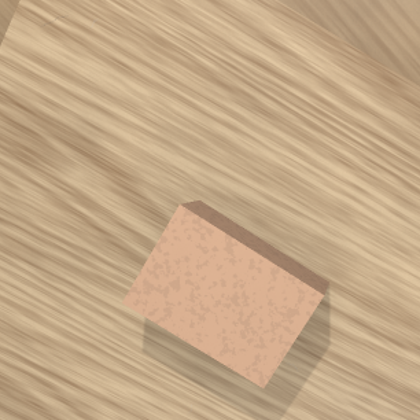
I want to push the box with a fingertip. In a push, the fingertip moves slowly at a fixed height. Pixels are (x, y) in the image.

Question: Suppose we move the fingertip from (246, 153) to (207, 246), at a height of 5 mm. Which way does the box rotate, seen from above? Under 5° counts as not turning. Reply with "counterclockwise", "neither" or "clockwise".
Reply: counterclockwise
